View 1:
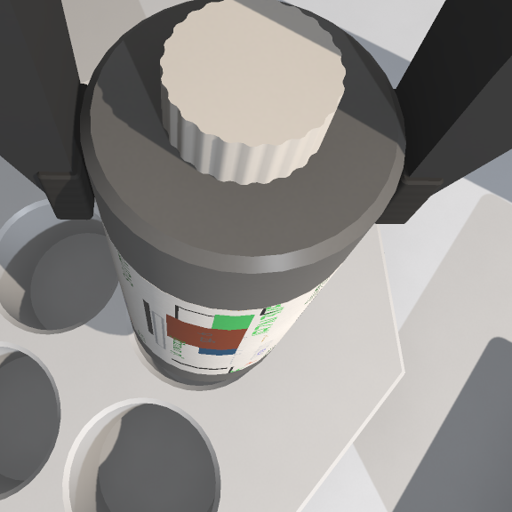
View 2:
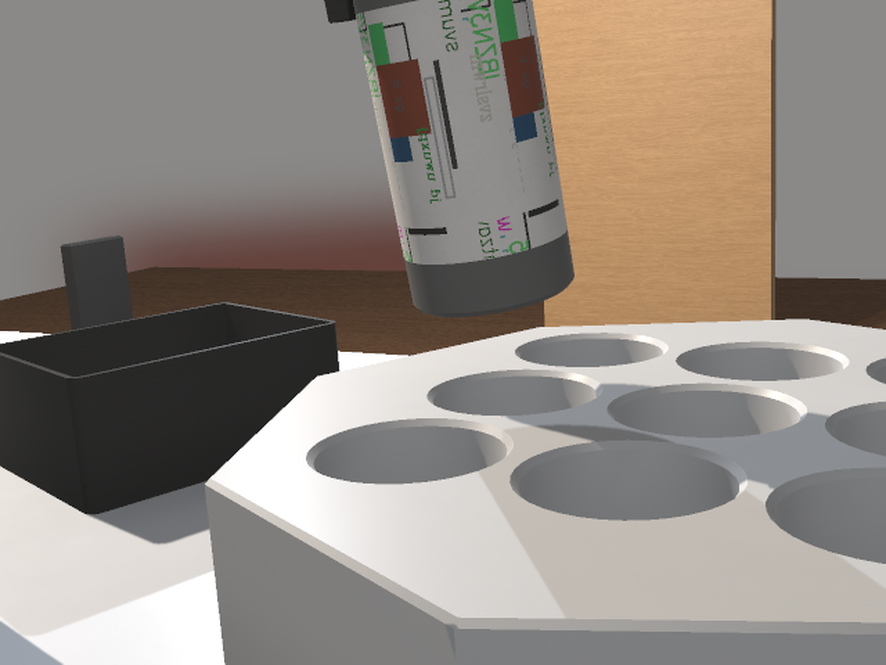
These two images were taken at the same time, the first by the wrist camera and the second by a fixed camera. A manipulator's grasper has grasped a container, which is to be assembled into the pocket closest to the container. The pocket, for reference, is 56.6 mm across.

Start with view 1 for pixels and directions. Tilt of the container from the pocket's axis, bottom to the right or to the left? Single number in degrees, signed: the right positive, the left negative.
-6
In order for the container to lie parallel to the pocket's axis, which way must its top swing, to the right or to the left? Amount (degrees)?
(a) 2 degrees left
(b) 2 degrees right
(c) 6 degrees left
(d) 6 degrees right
c
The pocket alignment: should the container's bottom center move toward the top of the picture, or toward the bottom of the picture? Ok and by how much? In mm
1 mm up
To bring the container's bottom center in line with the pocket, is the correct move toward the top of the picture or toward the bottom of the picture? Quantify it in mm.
1 mm up
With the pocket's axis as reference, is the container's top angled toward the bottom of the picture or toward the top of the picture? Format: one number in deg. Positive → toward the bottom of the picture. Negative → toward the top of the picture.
-6
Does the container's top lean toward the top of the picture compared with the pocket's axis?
Yes
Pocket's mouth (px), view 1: [198, 313]
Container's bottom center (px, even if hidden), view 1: [207, 301]
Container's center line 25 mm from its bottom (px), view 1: [211, 280]
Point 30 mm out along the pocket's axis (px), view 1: [193, 301]
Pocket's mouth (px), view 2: [514, 390]
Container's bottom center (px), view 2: [494, 293]
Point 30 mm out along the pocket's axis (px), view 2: [510, 305]
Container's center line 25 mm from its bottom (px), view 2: [481, 221]
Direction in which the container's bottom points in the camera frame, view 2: [0.18, 0.94, 0.28]
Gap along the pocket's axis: 34 mm
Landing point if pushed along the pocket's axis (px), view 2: [499, 390]
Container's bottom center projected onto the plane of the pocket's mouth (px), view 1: [211, 314]
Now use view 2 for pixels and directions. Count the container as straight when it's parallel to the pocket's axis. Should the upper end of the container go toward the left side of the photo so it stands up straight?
No
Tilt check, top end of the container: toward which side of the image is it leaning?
Left
